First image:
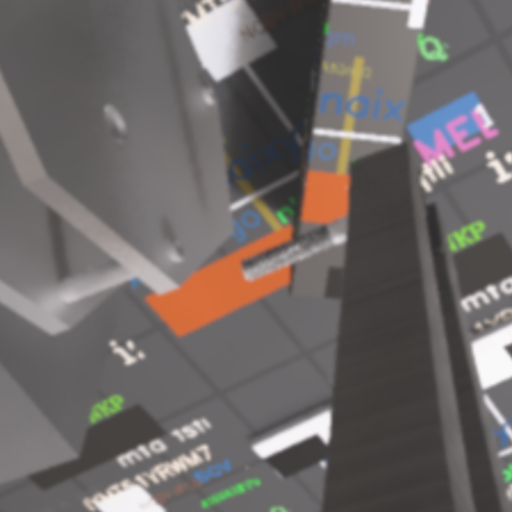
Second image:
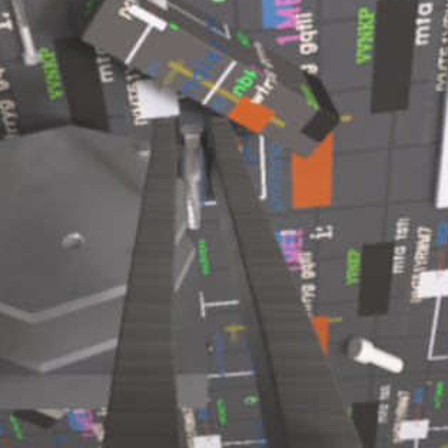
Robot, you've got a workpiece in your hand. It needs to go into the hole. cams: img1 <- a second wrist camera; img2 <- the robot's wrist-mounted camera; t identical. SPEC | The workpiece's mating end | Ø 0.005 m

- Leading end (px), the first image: [245, 270]
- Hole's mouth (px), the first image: [115, 124]
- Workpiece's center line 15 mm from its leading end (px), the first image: [308, 244]
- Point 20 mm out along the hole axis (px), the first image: [207, 85]
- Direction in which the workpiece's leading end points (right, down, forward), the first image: [-0.89, 0.40, 0.21]
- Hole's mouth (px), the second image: [73, 241]
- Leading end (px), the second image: [193, 224]
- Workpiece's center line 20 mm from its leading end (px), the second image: [192, 179]
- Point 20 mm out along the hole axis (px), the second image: [69, 197]
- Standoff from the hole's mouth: 6.2 mm
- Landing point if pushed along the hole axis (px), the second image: [192, 237]
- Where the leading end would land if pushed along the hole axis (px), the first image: [220, 280]
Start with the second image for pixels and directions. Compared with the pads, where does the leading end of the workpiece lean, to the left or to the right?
Right
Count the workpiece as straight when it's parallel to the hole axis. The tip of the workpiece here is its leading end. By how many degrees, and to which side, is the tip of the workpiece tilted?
2° to the right
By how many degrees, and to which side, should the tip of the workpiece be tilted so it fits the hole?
2° to the left
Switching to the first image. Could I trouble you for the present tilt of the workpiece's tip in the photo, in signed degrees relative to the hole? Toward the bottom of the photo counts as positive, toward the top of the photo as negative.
+2°
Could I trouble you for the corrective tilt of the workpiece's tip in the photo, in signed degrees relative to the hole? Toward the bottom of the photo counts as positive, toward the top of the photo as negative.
-2°
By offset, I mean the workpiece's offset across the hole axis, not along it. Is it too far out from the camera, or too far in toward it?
Too far out from the camera, 21.3 mm.
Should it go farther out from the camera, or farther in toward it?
Farther in toward the camera, 21.3 mm.
